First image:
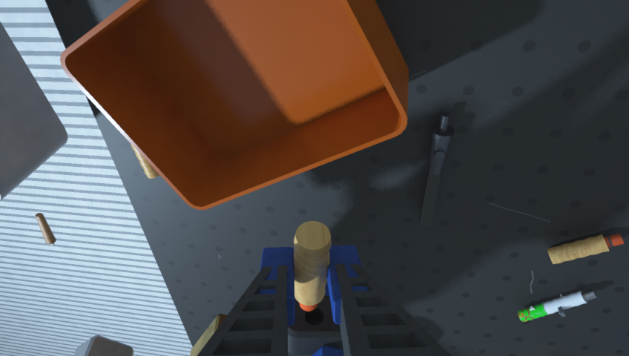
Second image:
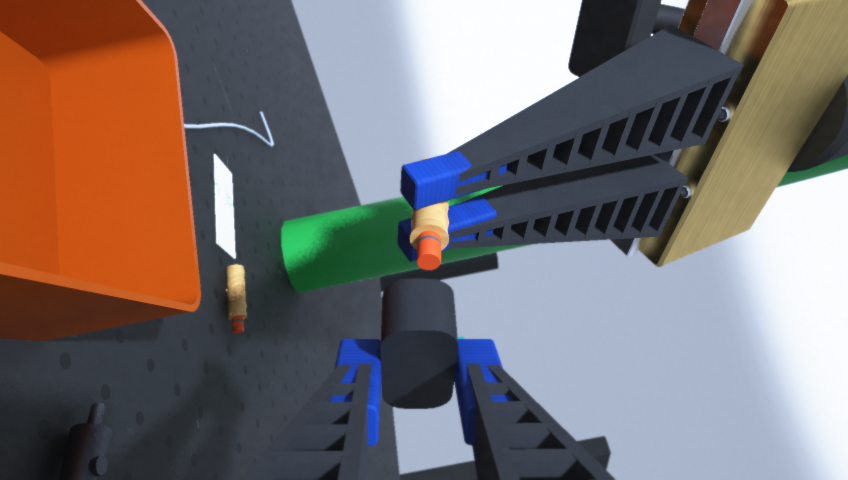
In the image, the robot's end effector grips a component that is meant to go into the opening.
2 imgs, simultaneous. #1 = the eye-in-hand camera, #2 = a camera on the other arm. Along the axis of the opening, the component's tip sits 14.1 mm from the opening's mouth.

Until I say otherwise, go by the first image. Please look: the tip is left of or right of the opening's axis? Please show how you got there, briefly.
Tip at (308, 303), opening at (314, 316)
Gap along the axis ≈ 14.1 mm
Pushed straight in, it lands at (307, 321)
Its miss has a component of 6.3 px left
Scale that way ≈ 2.53 px/mm
Offset = 6.3 / 2.53 = 2.5 mm
Answer: Left
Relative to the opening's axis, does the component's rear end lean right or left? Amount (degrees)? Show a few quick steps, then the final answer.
Tip at (308, 303)
30 mm back along its center line: (311, 259)
If it were straight, that would be at (310, 254)
The difference has a component of 1.5 px right
At about 3.12 px/mm, that's 1.5 / 3.12 = 0.5 mm
Its rear end leans asin(0.5 / 30) = 1° that way, so its tip points left
Answer: Right, 1 deg
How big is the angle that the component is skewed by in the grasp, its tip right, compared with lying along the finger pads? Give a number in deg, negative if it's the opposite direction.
-1
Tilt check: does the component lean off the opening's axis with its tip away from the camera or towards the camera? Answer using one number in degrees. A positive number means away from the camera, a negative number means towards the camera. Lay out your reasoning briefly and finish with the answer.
If it were straight, the component would be seen about 30° from end-on
It's seen about 27° from end-on
Its rear end leans 30 - 27 = 3° towards the camera, so its tip points away from the camera
Answer: 3
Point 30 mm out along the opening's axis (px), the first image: (316, 273)
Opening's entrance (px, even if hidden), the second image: (421, 307)
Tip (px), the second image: (428, 262)
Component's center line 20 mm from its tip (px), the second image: (430, 215)
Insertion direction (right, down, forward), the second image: [0.03, 0.69, -0.73]
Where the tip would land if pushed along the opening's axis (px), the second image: (430, 301)
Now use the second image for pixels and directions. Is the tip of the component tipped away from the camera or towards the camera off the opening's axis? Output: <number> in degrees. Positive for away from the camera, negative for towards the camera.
-1
